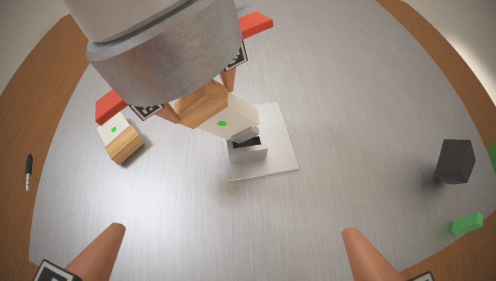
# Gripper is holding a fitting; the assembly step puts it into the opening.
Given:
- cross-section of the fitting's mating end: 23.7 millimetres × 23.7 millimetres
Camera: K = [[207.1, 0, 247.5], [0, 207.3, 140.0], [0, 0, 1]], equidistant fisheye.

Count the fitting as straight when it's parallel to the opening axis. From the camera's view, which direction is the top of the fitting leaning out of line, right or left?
Left

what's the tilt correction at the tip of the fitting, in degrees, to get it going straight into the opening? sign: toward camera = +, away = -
+9°

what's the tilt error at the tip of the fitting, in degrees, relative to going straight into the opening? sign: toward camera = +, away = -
-9°

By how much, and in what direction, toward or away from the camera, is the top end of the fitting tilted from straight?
9° toward the camera

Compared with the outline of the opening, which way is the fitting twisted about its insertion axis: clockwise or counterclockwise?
It's twisted clockwise.

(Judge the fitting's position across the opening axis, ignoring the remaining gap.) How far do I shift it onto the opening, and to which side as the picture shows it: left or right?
3 mm to the left

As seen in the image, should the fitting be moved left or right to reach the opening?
Left
